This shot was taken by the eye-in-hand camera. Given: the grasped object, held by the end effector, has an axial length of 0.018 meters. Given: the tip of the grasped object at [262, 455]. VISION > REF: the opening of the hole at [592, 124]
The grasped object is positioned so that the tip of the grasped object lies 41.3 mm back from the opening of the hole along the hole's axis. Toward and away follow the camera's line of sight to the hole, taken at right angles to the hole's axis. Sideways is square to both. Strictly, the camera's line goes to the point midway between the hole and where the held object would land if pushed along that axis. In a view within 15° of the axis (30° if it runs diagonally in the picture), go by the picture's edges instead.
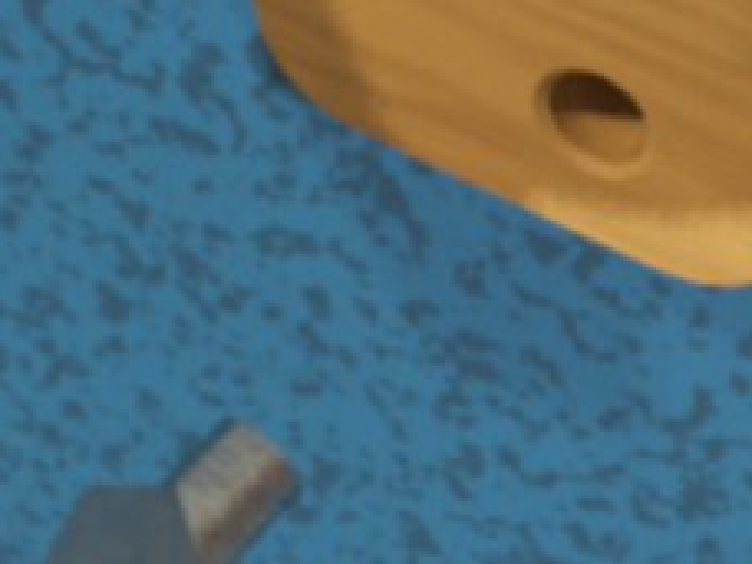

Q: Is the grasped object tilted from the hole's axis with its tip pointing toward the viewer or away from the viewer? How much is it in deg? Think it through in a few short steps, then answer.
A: If it were straight, the grasped object would be seen about 64° from end-on
It's seen about 74° from end-on
Its tail end leans 74 - 64 = 10° away from the viewer, so its tip points toward the viewer
Final answer: 10 deg toward

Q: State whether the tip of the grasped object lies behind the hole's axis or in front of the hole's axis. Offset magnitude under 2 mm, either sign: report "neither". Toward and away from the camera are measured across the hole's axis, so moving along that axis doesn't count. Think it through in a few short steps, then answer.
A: Tip at [262, 455], hole at [592, 124]
Gap along the axis ≈ 41.3 mm
Pushed straight in, it lands at [560, 111]
Its miss has a component of 10.6 px away from the viewer
Scale that way ≈ 8.15 px/mm
Offset = 10.6 / 8.15 = 1.3 mm
Final answer: neither

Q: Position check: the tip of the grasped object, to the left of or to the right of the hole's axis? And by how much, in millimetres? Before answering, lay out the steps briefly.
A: Tip at [262, 455], hole at [592, 124]
Gap along the axis ≈ 41.3 mm
Pushed straight in, it lands at [560, 111]
Its miss has a component of 32.1 px to the left
Scale that way ≈ 12.31 px/mm
Offset = 32.1 / 12.31 = 2.6 mm
Final answer: 2.6 mm left

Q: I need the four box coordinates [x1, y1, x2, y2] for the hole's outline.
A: [542, 76, 644, 170]

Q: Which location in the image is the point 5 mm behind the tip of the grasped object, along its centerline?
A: [214, 505]

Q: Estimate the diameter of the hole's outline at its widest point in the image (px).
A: 115

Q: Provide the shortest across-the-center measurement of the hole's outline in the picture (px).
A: 76

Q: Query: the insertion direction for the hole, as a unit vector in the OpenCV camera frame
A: [0.59, -0.66, 0.48]

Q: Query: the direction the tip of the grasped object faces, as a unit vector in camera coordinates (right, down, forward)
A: [0.66, -0.68, 0.32]

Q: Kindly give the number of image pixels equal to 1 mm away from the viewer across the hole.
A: 8.2

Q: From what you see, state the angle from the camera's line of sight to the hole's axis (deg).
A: 49

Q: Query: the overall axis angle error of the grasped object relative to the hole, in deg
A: 10
